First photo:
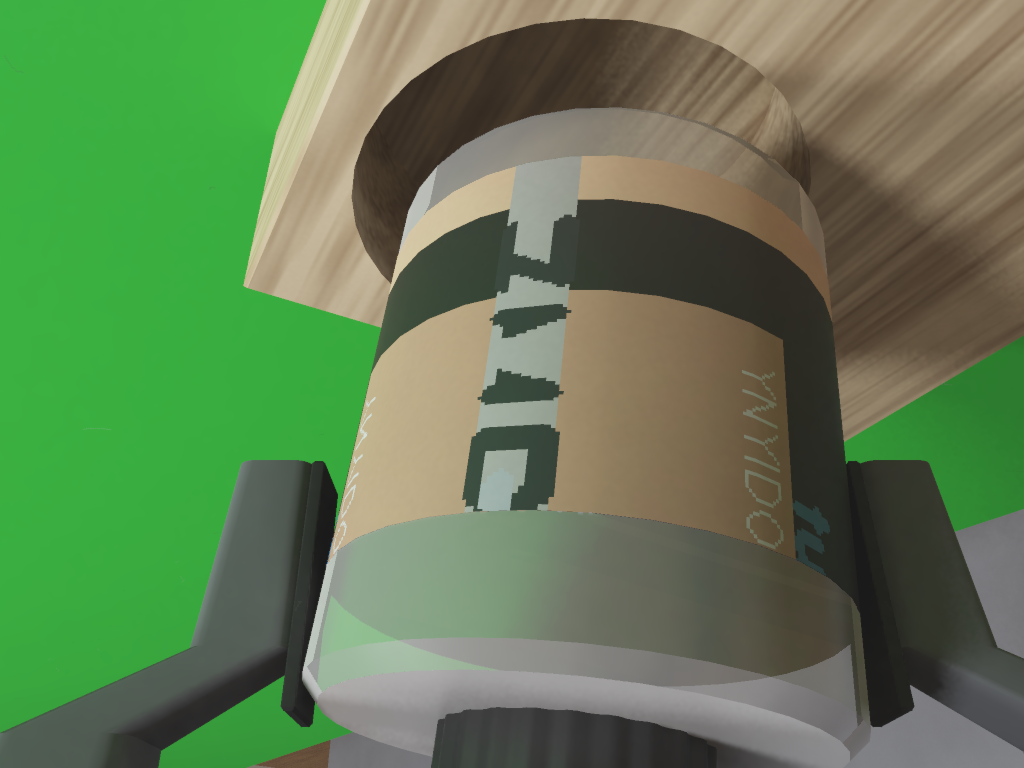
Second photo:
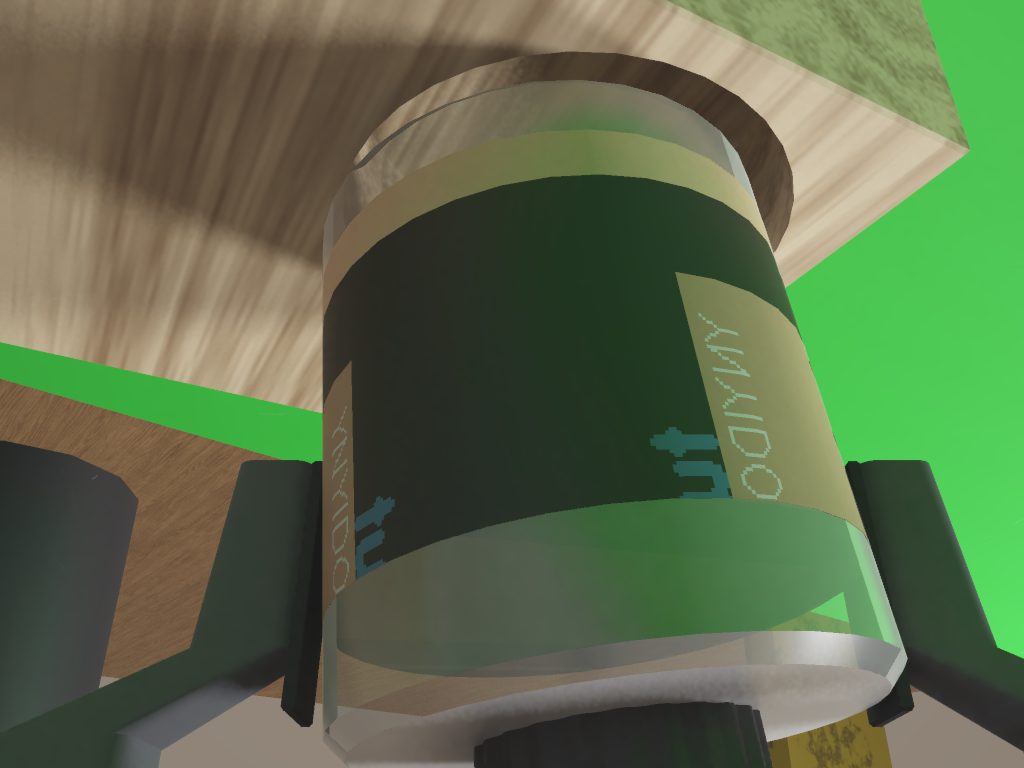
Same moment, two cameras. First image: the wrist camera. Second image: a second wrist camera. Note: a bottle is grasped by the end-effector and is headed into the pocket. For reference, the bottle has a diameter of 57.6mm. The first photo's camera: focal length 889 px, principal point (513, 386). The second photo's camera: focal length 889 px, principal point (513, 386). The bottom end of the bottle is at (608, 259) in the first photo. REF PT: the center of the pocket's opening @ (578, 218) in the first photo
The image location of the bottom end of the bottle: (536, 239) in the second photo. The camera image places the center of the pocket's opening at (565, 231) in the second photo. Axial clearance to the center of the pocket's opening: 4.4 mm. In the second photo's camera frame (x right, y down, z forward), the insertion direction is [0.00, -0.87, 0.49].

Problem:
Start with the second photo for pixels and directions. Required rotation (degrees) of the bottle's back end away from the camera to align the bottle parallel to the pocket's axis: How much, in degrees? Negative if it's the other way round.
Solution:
+1

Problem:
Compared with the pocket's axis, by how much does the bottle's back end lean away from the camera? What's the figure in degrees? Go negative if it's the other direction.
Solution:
-1

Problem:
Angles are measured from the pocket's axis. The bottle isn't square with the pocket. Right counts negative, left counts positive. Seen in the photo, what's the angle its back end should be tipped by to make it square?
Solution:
6°

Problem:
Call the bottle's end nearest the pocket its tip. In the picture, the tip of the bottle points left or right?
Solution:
left
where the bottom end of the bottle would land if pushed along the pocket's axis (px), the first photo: (606, 236)
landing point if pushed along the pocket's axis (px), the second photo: (536, 214)
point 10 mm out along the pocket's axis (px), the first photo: (581, 273)

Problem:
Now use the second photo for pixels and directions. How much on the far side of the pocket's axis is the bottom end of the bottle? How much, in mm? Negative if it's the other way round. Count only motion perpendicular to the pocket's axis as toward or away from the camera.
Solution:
-3.8

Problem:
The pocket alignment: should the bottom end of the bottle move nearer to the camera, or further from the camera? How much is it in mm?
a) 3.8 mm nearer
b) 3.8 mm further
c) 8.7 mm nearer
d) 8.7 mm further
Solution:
b
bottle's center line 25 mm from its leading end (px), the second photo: (561, 396)
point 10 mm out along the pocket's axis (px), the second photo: (567, 288)
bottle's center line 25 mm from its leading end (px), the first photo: (597, 411)

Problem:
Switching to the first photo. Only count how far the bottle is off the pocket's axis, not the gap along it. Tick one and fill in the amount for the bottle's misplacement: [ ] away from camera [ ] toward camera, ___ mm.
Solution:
Away from camera, 4.1 mm

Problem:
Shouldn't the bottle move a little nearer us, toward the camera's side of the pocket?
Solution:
Yes
